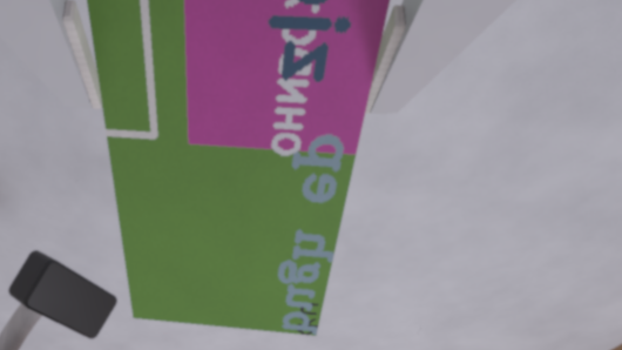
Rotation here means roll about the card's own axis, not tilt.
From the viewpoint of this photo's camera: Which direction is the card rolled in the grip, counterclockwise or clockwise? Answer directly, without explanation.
Clockwise

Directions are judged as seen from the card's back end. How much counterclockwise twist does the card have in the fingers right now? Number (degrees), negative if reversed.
-5

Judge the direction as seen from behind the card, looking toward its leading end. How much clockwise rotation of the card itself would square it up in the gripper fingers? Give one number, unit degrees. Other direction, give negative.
-5
